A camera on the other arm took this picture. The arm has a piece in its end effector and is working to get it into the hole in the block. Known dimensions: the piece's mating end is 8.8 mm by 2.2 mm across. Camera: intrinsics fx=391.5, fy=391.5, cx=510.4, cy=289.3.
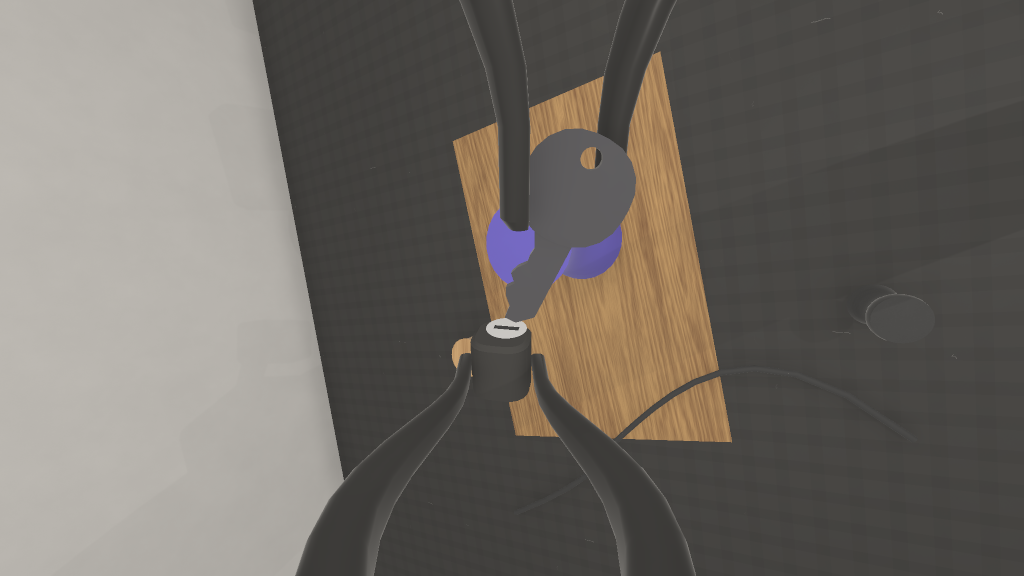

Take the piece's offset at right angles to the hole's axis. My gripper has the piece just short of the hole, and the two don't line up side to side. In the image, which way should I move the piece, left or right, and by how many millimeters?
Left, 1.2 mm

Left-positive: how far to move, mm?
1.2 mm

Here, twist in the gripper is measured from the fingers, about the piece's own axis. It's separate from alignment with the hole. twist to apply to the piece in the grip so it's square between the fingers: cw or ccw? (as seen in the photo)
ccw

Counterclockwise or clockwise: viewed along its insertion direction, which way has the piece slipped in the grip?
It has slipped clockwise in the grip.

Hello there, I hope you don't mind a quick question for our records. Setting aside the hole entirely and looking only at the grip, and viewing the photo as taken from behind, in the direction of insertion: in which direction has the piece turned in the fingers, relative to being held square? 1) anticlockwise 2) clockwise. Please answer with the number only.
2

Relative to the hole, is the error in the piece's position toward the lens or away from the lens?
Toward the lens

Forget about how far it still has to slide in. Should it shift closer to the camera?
No

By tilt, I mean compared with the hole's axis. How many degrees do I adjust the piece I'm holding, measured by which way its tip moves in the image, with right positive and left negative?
25°
